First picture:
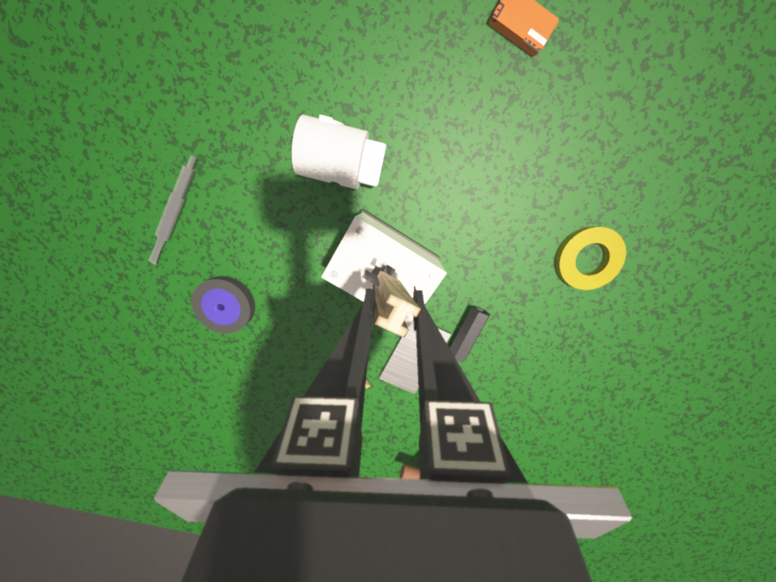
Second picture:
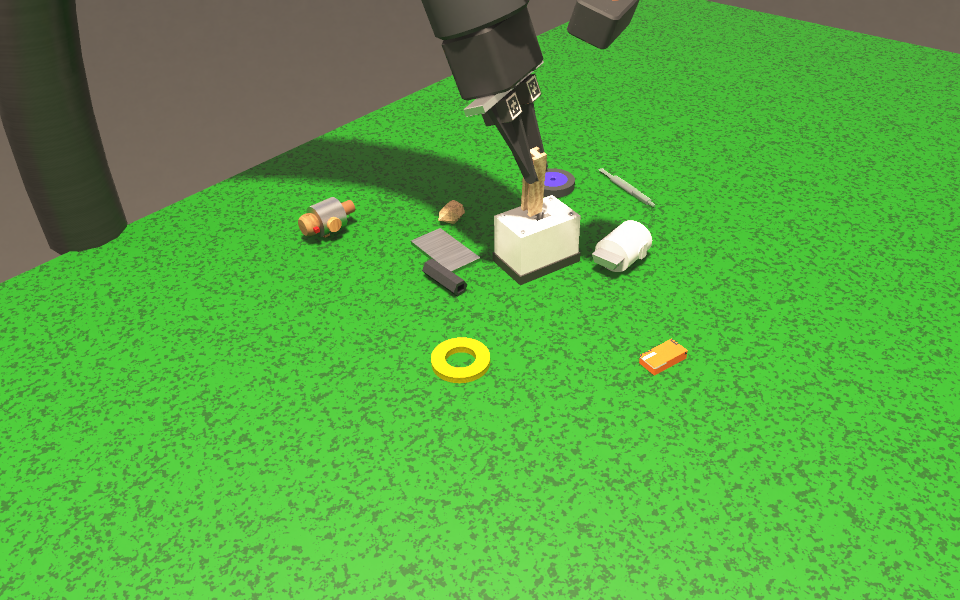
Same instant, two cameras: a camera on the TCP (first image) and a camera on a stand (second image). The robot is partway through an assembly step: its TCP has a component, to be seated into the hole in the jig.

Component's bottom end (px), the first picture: (385, 285)
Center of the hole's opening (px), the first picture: (378, 273)
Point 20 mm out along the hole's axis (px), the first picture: (376, 284)
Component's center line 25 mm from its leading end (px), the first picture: (389, 295)
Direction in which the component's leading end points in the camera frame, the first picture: [-0.09, -0.22, 0.97]
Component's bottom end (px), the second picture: (531, 210)
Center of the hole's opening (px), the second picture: (539, 214)
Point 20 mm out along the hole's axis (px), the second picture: (540, 192)
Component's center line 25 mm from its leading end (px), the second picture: (533, 186)
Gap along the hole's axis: 4 mm
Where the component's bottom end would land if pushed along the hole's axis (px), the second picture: (531, 214)
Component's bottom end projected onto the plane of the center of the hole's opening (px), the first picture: (385, 283)
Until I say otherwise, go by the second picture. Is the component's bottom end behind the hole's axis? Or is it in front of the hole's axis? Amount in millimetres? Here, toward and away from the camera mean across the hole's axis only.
1 mm in front
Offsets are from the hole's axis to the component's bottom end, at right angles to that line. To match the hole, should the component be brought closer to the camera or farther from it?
Farther
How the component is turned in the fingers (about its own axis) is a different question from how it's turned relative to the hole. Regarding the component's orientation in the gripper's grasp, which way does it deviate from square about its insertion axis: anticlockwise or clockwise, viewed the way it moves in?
Clockwise
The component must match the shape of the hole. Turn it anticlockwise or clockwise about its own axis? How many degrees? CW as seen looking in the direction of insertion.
3.8 degrees clockwise
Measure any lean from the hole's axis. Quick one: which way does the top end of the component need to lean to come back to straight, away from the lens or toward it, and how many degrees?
Away from the lens, 8.4°
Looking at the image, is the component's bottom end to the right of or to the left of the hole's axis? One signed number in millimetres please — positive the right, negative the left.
-7
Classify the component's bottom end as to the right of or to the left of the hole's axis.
Left
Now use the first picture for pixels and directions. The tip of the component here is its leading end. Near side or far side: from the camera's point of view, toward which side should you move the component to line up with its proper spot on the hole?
Near side
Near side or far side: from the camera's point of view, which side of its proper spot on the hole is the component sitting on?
Far side
